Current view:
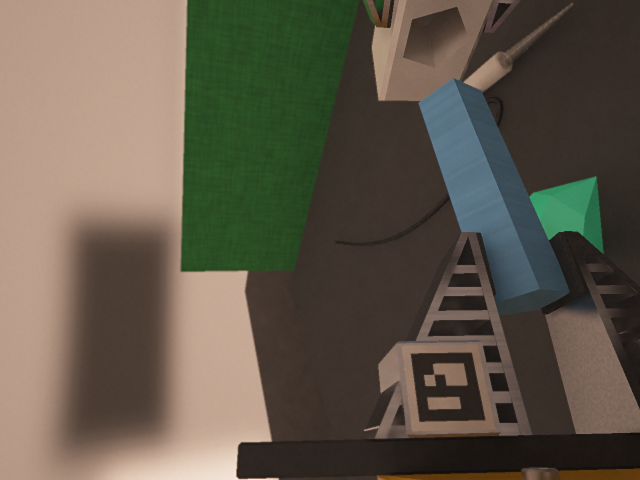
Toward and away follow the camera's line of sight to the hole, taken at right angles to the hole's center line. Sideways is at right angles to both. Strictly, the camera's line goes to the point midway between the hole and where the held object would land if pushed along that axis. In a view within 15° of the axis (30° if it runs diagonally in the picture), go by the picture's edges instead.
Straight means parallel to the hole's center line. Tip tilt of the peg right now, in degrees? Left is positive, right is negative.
+5°
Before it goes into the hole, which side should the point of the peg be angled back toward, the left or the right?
It should be angled back toward the right.
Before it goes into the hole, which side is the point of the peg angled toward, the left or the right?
It's angled toward the left.
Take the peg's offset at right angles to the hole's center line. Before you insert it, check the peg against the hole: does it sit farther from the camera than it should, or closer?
Farther
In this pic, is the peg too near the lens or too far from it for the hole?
Too far
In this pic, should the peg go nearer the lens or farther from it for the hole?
Nearer
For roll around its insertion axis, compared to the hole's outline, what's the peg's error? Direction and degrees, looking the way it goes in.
Counterclockwise 28°
